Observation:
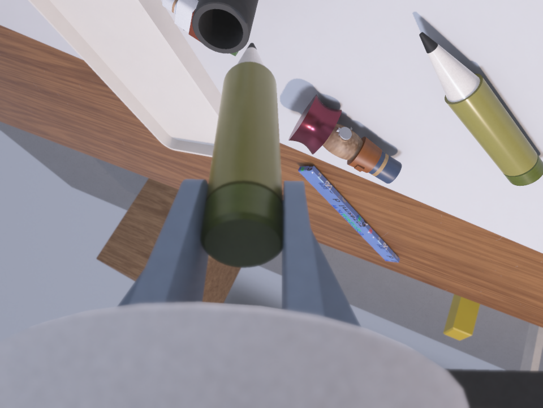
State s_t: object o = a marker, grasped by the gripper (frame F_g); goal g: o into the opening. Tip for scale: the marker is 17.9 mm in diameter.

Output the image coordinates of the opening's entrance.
(220,30)
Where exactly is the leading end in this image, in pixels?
(251,44)
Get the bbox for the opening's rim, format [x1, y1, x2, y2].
[198, 9, 243, 49]
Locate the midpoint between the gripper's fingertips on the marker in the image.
(246,195)
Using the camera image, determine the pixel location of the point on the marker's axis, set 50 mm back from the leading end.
(248,111)
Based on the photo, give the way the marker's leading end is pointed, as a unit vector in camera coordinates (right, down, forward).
[-0.02, -0.70, 0.71]
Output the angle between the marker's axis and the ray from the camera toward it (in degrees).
22°
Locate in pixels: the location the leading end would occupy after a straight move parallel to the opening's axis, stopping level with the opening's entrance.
(255,28)
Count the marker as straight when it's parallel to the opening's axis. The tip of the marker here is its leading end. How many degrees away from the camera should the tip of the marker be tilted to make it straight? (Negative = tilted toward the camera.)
-18°
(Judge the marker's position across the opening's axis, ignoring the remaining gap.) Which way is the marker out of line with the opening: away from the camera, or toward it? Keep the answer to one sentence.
It is out of line toward the camera.
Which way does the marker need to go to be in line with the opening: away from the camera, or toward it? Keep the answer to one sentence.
It needs to go away from the camera.
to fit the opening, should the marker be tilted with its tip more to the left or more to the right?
right
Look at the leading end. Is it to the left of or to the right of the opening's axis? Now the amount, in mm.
right, 13.6 mm
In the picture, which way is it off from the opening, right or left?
right
